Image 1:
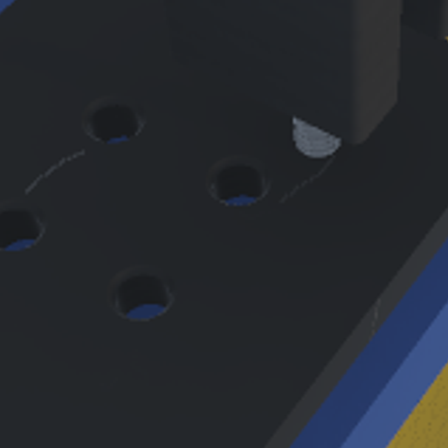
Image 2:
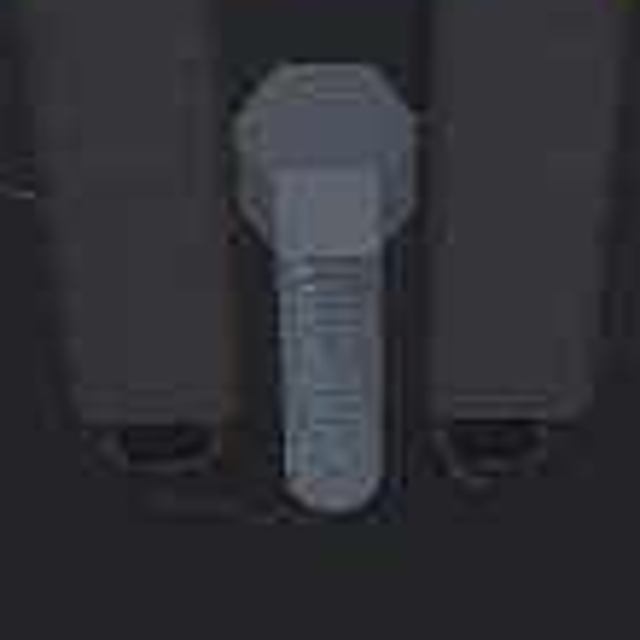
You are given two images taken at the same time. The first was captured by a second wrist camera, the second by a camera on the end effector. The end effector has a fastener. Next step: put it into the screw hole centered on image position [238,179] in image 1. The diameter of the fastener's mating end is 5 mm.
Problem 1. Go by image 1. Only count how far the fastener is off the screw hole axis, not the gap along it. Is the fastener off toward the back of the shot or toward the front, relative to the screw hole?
Toward the back
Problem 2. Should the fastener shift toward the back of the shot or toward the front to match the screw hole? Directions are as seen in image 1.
Toward the front
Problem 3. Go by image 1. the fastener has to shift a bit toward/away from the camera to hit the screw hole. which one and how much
toward, 5 mm
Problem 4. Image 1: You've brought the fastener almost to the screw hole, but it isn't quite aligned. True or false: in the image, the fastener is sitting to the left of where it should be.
False
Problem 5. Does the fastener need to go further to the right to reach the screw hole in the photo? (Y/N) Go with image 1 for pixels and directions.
N
